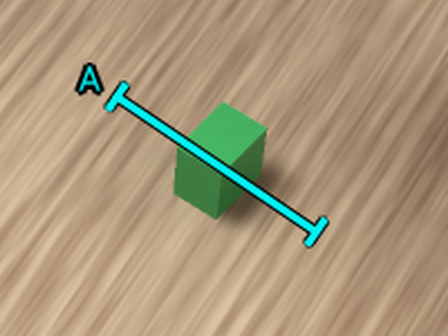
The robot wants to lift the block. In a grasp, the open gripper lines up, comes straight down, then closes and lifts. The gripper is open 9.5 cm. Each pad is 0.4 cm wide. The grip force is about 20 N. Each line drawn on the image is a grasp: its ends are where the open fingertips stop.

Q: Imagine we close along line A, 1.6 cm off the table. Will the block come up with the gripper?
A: Yes
